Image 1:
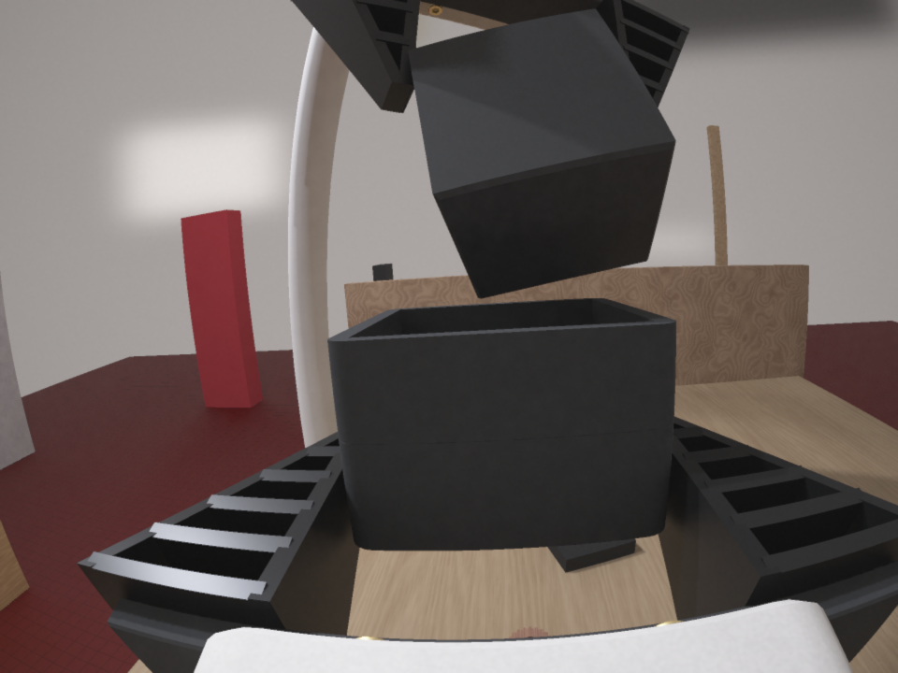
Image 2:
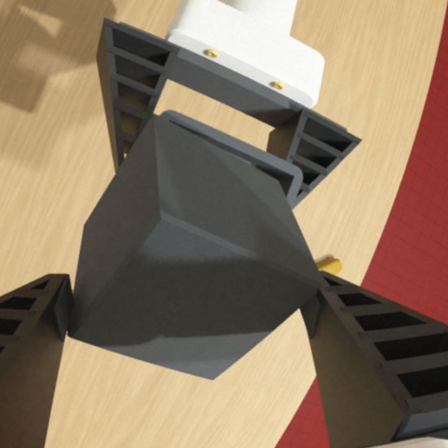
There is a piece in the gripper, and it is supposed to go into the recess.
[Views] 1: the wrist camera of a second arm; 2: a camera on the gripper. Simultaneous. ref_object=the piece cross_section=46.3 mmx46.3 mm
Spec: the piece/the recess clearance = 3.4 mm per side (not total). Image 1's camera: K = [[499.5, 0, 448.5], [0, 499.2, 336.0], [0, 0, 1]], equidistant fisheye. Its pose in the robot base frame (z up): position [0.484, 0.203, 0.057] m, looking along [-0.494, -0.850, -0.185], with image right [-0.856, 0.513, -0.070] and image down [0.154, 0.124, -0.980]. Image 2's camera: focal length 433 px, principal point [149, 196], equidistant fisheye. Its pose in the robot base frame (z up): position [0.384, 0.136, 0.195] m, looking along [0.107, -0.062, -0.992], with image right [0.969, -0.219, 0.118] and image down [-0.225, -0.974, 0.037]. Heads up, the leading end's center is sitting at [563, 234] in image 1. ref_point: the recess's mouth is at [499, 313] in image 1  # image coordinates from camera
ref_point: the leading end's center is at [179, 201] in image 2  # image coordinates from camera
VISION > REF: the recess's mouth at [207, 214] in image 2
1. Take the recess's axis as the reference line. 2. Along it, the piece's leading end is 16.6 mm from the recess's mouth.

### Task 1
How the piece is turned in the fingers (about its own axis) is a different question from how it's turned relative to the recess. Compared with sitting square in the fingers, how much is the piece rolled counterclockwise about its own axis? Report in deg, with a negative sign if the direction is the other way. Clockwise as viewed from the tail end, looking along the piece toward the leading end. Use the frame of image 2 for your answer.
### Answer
-33

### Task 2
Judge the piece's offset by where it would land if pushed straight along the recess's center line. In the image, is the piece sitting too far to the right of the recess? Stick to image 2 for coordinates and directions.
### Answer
No

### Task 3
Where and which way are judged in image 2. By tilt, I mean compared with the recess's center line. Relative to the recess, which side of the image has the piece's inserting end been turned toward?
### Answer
Right

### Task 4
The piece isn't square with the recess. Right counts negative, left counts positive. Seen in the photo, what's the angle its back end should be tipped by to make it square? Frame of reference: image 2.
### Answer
-4°

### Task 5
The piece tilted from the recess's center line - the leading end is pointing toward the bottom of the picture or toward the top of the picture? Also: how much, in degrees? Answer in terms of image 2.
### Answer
up, 30 deg

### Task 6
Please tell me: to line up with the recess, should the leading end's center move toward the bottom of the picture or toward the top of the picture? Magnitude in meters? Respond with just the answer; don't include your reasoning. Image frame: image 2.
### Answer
down, 0.0066 m

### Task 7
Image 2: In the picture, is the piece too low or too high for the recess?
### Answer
It's too high in the picture.

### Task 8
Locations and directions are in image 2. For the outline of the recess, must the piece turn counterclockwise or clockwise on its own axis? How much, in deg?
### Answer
counterclockwise, 6 deg

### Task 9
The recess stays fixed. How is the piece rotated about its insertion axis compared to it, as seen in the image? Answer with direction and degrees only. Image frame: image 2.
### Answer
clockwise 6 degrees
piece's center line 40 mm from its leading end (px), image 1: [521, 110]
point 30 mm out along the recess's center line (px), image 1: [490, 177]
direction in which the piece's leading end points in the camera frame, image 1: [0.15, 0.92, -0.38]
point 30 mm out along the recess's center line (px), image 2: [230, 227]
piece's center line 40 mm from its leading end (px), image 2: [190, 293]
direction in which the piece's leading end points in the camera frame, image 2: [-0.02, -0.57, 0.82]
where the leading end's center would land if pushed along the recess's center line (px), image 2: [171, 197]
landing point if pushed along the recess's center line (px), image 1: [567, 310]

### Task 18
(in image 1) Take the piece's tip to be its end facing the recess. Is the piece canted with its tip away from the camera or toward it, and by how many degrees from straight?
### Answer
Tip toward the camera, 29°

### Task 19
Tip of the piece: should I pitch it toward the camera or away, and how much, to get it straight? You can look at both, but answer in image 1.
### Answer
Away, 29°

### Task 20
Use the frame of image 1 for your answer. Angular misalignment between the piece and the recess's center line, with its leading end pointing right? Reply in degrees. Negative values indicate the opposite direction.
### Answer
10

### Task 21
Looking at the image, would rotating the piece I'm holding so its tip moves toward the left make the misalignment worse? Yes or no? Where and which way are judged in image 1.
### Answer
No
